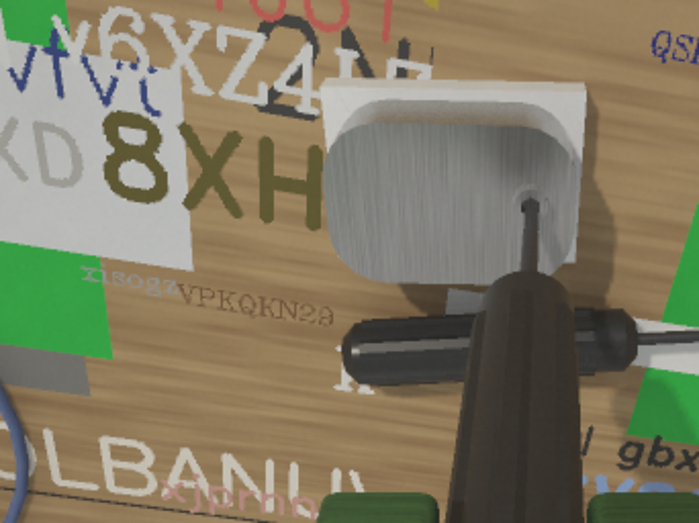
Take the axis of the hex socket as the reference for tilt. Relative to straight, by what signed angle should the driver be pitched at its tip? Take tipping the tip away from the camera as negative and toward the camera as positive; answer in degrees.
-4°
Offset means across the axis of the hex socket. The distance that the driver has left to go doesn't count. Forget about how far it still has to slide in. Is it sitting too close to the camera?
No
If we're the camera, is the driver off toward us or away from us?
away from us
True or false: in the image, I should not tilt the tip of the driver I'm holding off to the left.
False
